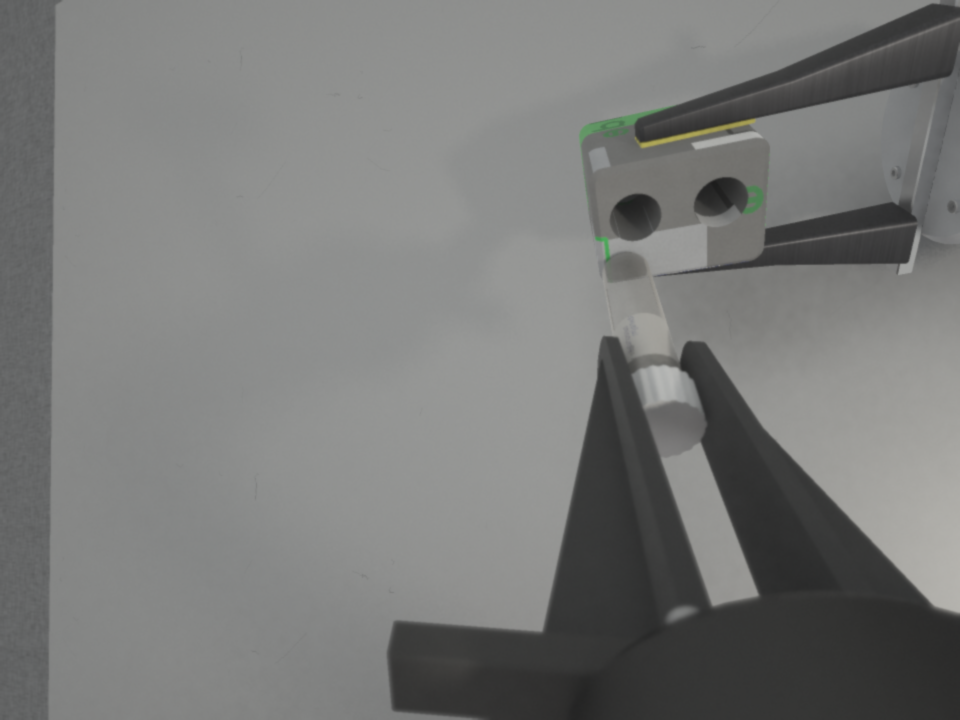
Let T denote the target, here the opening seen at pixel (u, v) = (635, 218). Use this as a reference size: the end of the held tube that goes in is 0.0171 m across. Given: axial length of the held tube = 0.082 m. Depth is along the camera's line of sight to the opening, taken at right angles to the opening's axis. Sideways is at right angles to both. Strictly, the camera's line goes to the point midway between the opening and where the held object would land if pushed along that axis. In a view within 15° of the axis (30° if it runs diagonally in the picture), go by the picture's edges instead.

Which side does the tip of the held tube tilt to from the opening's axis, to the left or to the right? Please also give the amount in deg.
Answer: right, 1°
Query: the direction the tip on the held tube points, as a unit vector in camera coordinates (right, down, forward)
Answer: [0.08, -0.62, 0.78]
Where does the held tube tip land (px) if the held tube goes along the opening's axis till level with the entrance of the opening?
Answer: (625, 270)
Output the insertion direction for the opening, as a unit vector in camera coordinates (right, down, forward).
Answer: [0.08, -0.60, 0.80]
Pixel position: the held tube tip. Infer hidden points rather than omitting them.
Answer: (625, 271)
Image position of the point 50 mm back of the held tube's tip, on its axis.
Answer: (645, 353)
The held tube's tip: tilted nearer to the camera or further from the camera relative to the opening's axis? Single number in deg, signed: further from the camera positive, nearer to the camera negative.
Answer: -1
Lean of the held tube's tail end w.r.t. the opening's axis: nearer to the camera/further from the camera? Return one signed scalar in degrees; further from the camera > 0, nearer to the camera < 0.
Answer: 1
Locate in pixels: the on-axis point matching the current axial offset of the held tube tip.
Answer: (635, 218)
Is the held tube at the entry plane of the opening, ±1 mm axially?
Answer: yes
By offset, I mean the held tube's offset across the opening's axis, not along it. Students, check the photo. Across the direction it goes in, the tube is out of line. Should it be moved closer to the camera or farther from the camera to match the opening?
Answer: Closer
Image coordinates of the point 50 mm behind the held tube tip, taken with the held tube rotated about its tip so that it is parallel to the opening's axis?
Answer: (645, 350)
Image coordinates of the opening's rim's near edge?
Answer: (628, 195)
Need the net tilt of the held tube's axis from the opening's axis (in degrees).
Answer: 2°
